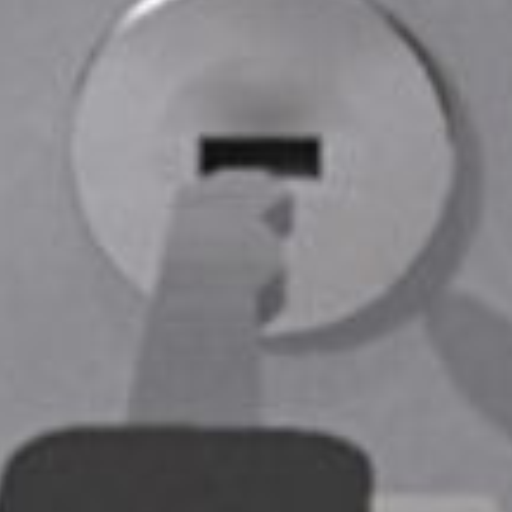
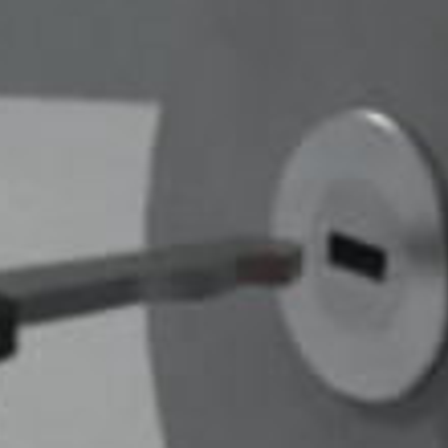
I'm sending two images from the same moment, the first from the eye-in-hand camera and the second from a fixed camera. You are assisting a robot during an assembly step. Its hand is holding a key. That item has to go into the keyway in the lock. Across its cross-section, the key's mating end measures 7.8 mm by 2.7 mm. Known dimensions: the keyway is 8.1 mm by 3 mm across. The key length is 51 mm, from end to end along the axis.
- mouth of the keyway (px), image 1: (259,156)
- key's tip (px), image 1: (243,190)
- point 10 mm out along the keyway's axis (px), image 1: (248,219)
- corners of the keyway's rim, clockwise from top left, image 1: (196,133), (321,134), (322,179), (197,178)
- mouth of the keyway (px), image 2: (357,256)
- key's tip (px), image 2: (295,257)
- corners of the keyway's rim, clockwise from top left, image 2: (329,228), (387,250), (385,284), (327,262)
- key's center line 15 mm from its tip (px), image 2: (149,279)
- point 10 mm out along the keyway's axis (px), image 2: (263,265)
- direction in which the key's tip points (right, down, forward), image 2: [0.83, -0.10, 0.54]
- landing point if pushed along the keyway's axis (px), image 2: (353,251)
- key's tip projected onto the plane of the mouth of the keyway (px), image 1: (250,152)

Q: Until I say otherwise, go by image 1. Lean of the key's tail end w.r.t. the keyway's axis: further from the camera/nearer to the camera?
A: further

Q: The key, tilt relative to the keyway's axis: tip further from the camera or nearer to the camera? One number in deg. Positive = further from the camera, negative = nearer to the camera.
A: -3

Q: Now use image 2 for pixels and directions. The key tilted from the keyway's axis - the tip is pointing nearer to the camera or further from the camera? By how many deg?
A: nearer, 1°
